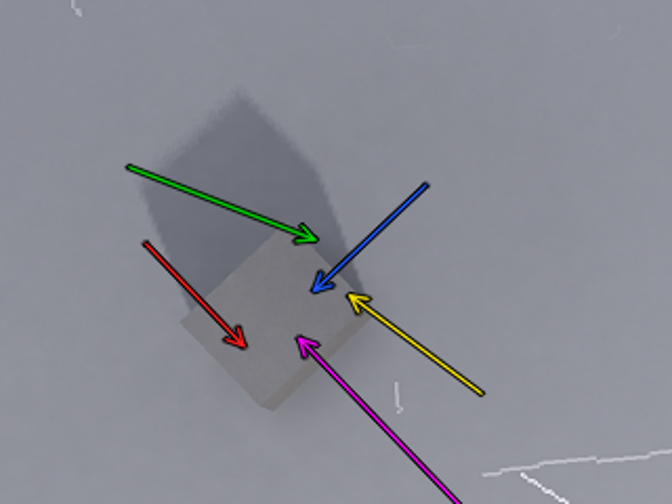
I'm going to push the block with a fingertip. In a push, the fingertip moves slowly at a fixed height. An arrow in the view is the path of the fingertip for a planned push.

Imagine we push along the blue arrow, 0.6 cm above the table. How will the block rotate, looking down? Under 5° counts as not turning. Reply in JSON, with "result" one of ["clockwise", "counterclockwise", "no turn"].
{"result": "no turn"}
